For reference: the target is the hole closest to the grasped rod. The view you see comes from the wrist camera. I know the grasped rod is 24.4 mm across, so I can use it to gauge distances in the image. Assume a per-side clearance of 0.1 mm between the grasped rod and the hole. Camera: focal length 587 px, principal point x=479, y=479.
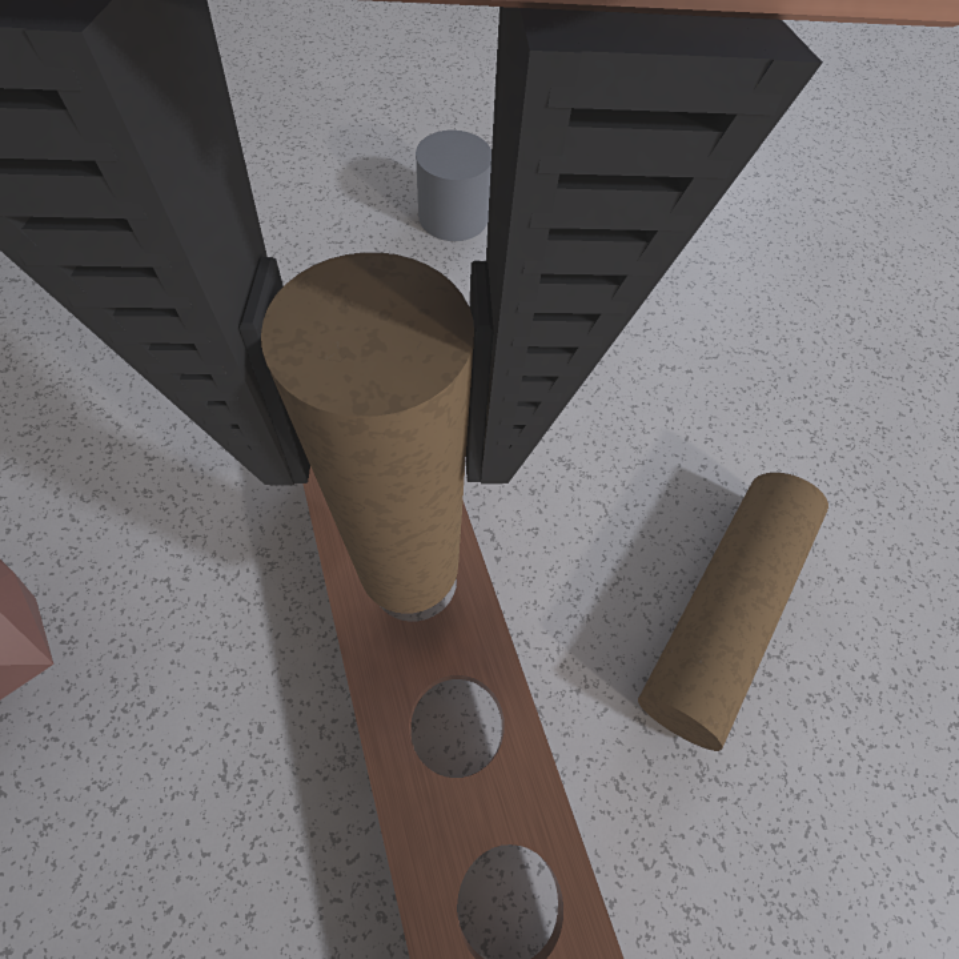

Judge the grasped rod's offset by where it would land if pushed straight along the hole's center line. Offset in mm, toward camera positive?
4.0 mm

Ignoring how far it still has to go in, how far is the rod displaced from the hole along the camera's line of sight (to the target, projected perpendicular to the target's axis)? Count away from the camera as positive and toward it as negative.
-4.0 mm

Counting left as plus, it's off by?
0.8 mm

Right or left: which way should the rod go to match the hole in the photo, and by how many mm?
Right, 0.8 mm
